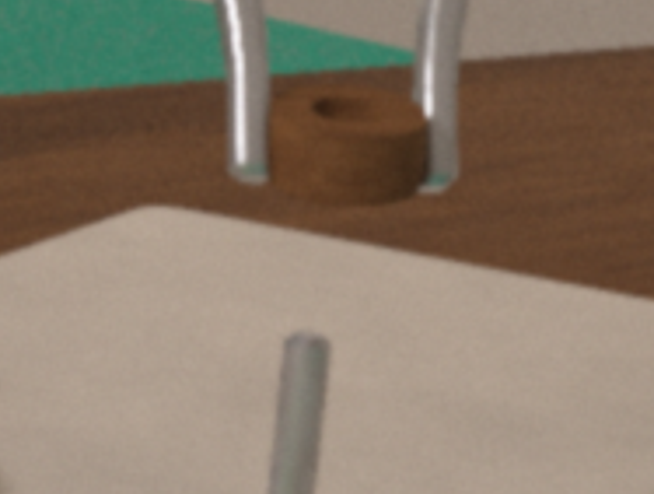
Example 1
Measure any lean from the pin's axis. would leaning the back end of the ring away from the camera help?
yes
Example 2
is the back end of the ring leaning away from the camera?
no
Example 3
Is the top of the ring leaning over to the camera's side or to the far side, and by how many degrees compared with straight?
To the camera's side, 9 degrees.
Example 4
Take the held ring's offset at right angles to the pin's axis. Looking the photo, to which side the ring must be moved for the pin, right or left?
Left
